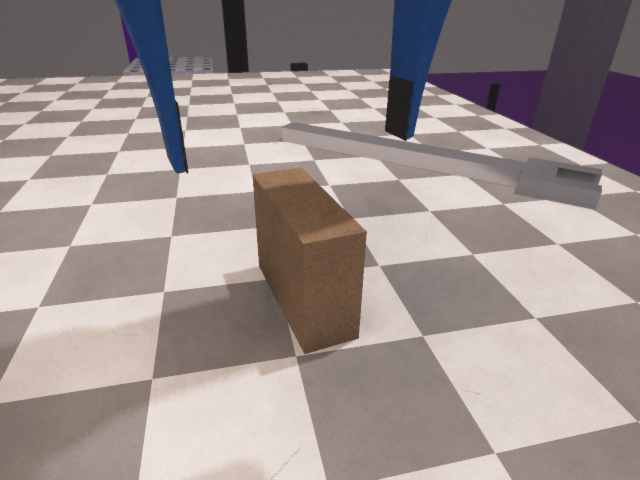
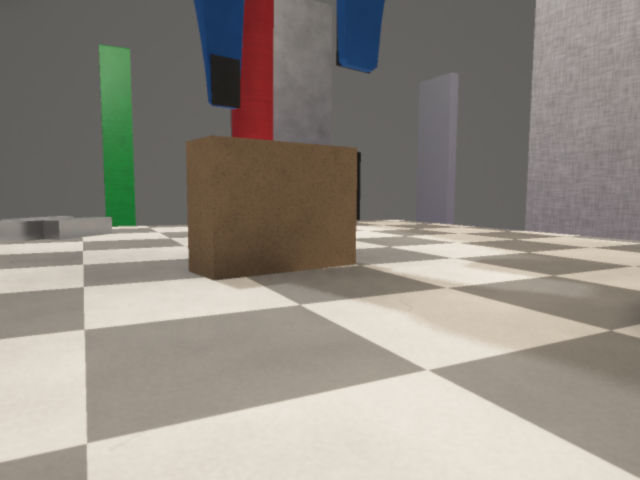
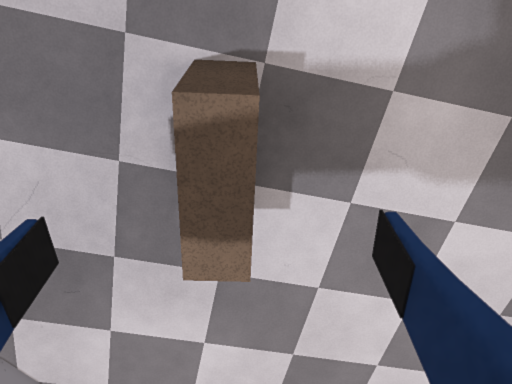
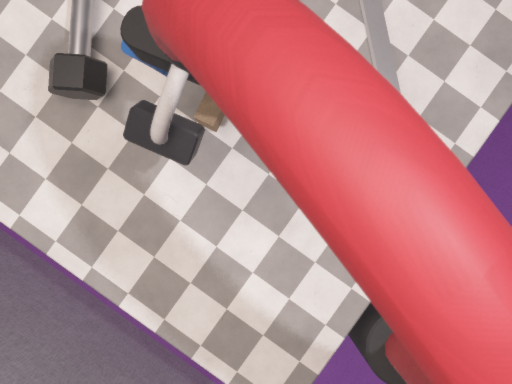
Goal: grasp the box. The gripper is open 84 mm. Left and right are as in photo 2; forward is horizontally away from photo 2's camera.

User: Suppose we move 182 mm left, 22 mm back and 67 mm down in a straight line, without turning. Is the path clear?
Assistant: No.
